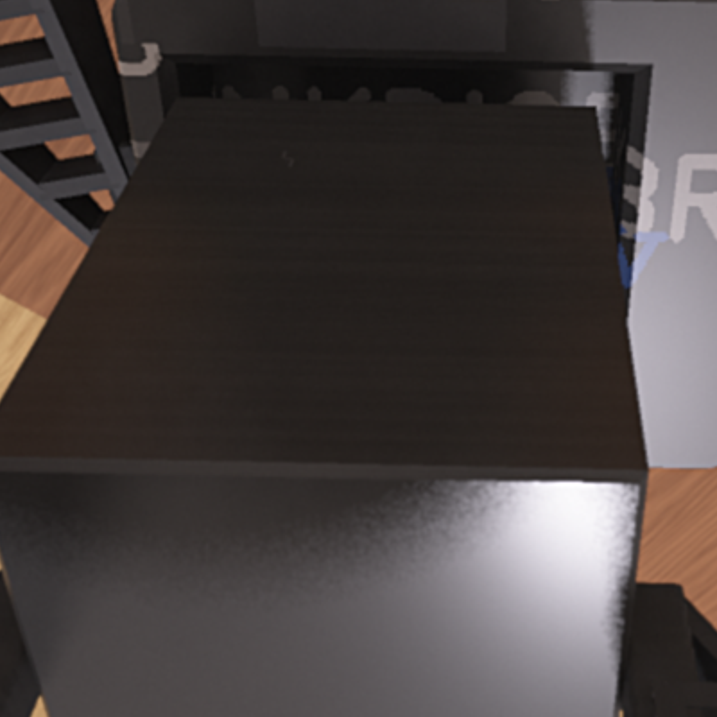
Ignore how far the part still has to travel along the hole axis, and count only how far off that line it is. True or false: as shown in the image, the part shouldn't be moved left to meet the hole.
True
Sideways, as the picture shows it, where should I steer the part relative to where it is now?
Further right
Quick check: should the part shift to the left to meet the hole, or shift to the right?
It should shift to the right.
